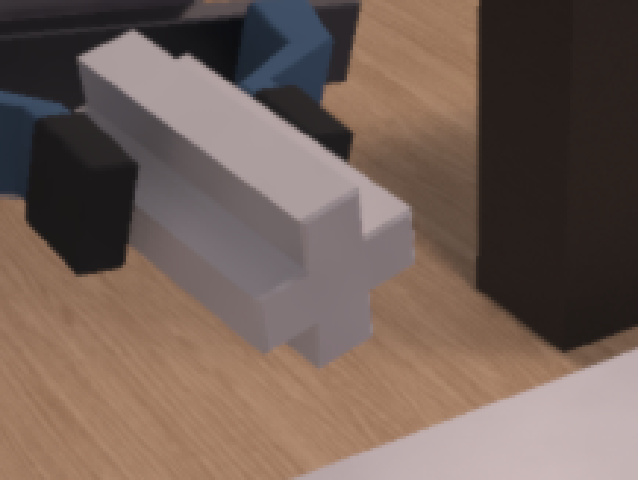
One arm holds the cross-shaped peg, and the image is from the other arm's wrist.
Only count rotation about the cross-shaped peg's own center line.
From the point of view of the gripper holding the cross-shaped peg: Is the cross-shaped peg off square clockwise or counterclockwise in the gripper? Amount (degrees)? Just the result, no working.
clockwise, 18 degrees
